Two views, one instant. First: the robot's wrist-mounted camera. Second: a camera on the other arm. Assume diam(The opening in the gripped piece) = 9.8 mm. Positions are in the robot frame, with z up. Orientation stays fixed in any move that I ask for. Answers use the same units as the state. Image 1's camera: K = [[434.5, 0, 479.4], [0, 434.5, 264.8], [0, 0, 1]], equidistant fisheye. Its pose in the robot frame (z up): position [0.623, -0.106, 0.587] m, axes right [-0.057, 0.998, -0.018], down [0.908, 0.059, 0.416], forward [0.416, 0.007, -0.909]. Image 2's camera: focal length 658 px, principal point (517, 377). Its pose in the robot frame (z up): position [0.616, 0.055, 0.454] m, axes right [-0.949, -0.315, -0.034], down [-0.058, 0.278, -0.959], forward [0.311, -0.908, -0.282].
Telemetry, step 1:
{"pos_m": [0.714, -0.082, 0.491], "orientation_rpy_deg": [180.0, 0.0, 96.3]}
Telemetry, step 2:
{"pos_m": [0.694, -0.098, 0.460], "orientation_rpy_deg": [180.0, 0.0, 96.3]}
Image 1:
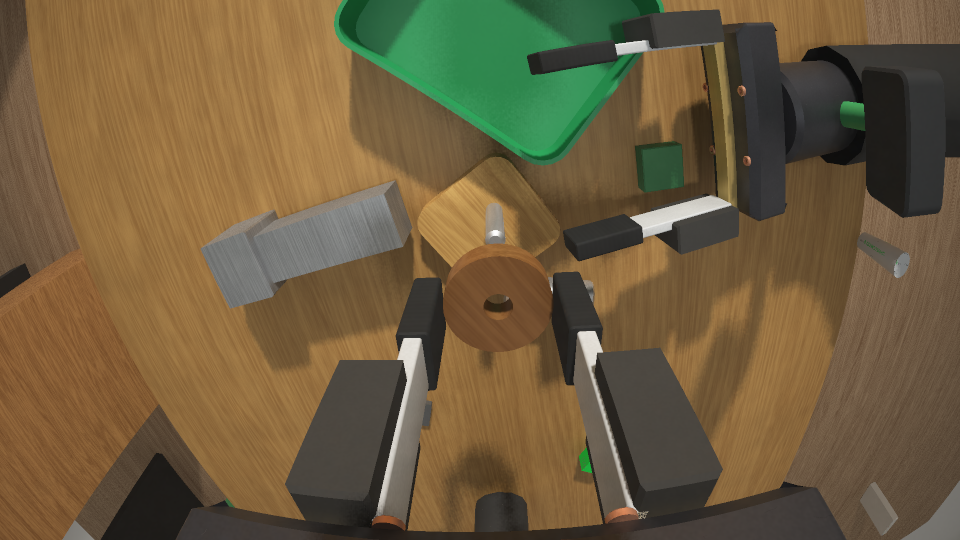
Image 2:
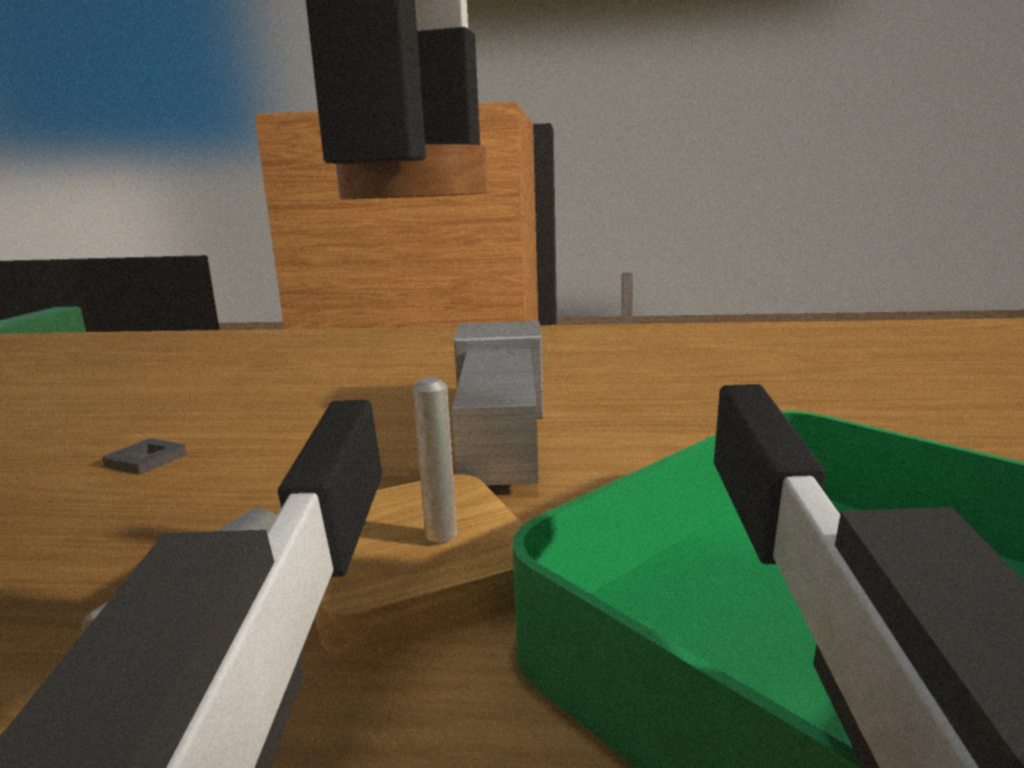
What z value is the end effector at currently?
0.460 m
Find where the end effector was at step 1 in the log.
[0.714, -0.082, 0.491]
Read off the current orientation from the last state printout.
[180.0, 0.0, 96.3]
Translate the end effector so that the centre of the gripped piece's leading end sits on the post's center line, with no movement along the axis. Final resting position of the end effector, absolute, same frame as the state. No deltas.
[0.694, -0.098, 0.460]
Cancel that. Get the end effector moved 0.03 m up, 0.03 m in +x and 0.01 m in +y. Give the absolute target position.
[0.724, -0.088, 0.490]
